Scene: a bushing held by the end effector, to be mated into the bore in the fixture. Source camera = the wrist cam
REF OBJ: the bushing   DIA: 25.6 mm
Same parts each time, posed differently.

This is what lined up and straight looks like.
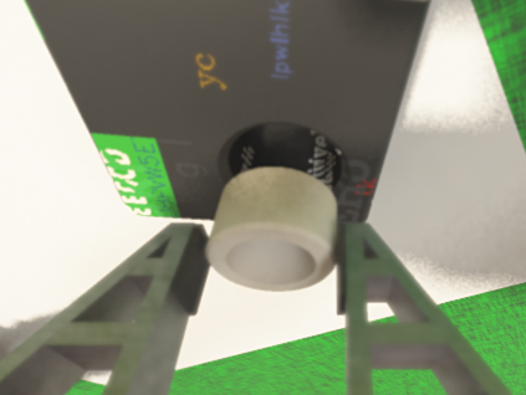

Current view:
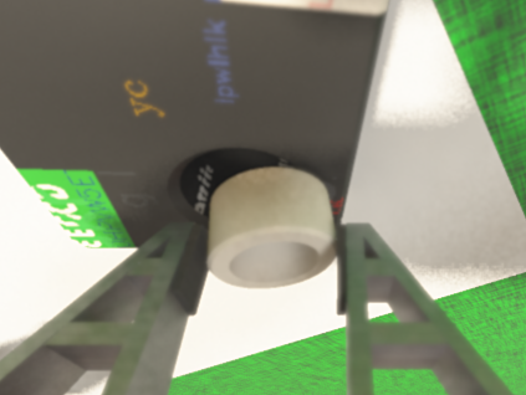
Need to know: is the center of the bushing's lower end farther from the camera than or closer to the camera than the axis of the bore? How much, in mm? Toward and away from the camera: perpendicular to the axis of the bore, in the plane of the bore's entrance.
closer, 1.5 mm

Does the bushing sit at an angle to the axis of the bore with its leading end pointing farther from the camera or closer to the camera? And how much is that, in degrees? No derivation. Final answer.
closer, 2 deg
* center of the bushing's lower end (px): [271, 205]
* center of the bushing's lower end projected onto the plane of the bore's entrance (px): [272, 196]
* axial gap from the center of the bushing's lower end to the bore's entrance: 2.4 mm
